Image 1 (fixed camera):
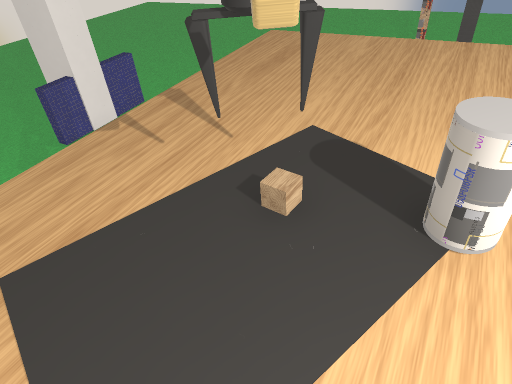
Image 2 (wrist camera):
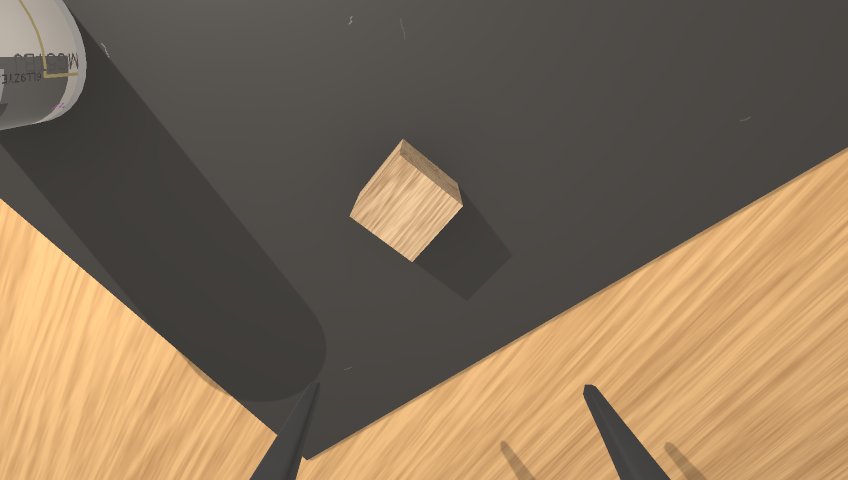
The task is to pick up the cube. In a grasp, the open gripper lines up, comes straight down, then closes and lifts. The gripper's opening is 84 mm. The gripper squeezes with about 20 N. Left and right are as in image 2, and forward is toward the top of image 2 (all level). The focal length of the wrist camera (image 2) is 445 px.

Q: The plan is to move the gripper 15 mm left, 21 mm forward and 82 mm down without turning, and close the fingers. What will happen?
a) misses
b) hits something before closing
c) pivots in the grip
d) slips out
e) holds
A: d
